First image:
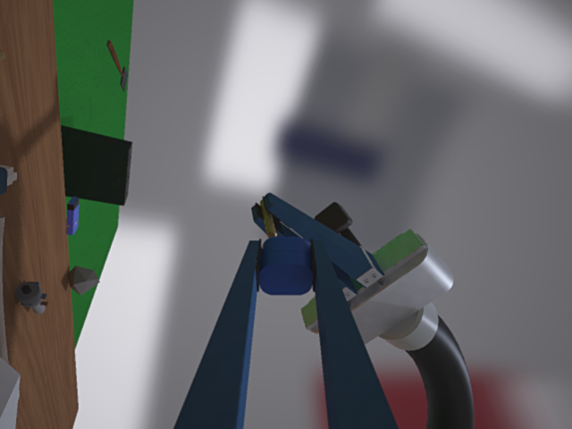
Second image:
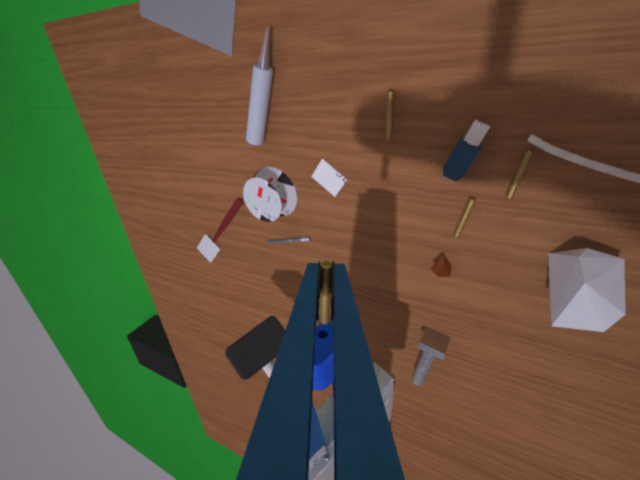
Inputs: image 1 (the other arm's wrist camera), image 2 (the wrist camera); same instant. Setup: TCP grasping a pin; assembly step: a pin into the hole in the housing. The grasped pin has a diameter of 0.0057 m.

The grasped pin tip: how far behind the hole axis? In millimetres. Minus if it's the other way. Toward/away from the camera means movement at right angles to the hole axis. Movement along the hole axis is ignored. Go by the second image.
1.9
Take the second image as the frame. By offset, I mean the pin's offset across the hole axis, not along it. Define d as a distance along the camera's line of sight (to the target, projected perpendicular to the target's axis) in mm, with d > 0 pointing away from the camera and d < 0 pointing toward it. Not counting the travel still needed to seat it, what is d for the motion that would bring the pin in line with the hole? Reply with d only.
-1.9
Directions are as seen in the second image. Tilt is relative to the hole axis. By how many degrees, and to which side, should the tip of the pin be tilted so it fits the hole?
7° to the right
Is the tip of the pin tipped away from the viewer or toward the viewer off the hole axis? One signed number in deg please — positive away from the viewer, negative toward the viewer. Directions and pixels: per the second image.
-9
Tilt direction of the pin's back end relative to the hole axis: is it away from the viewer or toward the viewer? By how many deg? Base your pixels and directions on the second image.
Away, 9°
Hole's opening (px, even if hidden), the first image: [276, 245]
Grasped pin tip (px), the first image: [272, 236]
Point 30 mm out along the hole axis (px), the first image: [277, 217]
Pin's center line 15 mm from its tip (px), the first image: [268, 221]
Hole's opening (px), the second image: [322, 334]
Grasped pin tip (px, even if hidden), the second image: [324, 321]
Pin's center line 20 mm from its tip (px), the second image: [325, 292]
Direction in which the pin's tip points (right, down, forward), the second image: [-0.01, 0.84, 0.54]
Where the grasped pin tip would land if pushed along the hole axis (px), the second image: [326, 330]
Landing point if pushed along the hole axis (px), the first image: [271, 245]
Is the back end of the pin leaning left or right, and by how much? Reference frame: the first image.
Left, 11°
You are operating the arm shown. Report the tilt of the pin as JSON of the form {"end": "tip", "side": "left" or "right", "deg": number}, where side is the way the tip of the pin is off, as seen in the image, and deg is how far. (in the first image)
{"end": "tip", "side": "right", "deg": 11}
